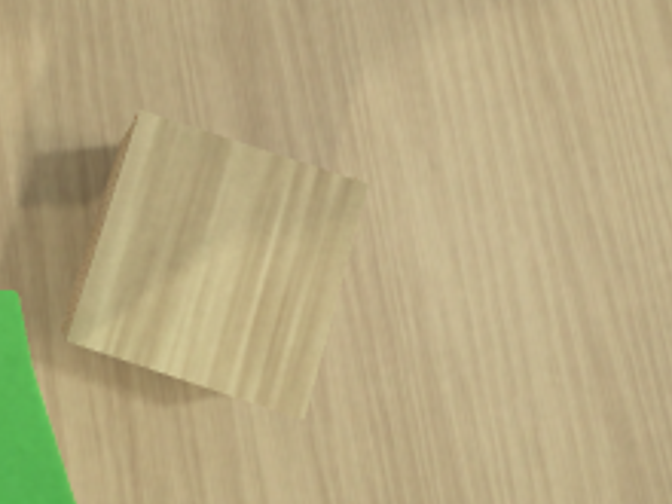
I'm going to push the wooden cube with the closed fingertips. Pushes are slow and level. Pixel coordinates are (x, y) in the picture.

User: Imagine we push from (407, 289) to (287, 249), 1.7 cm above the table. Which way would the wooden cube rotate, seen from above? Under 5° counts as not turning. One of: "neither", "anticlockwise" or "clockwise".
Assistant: anticlockwise
